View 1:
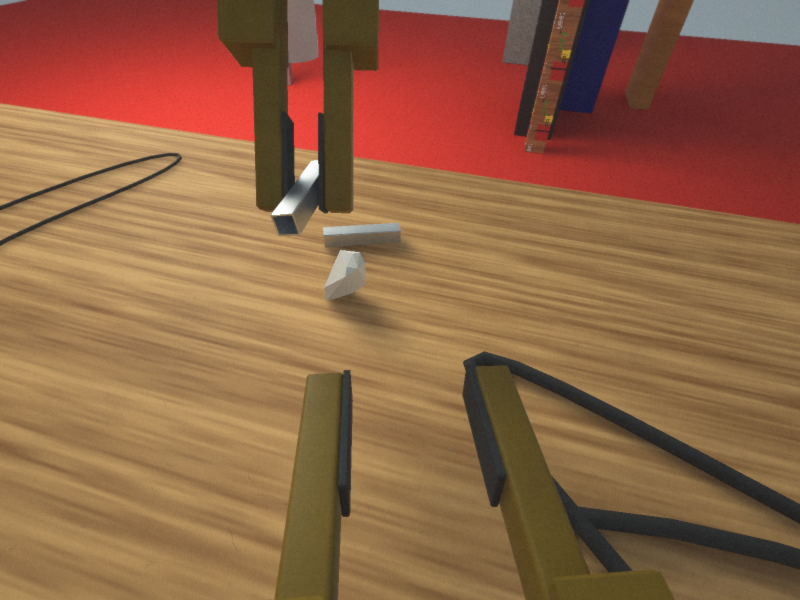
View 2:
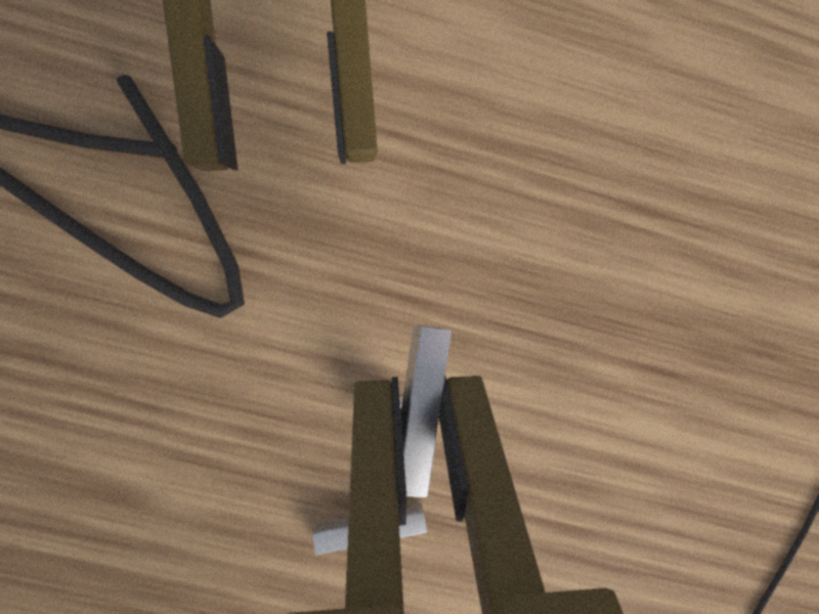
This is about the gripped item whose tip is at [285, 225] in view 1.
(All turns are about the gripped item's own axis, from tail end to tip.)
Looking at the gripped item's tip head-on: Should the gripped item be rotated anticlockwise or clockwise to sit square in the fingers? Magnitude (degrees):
10.5 deg clockwise
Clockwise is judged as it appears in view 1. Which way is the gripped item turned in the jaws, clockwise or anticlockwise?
anticlockwise
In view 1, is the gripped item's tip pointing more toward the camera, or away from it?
toward
